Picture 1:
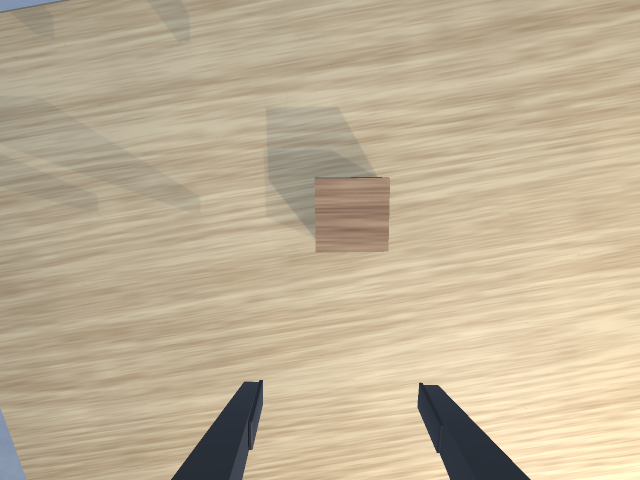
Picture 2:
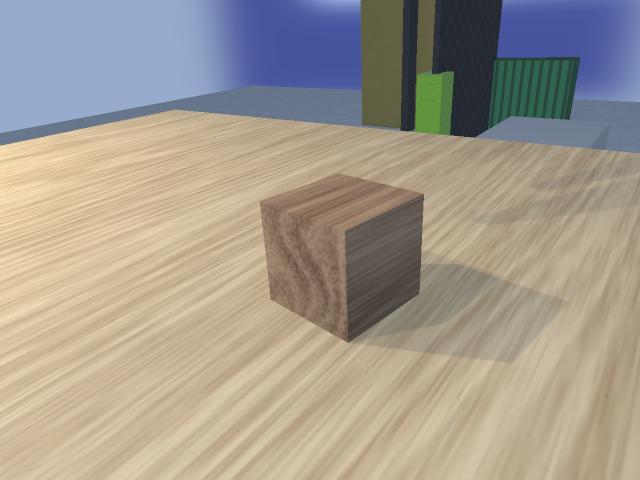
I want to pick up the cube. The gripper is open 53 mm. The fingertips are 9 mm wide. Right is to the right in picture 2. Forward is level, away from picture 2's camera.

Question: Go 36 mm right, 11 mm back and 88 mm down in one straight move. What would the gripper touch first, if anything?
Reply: Nothing
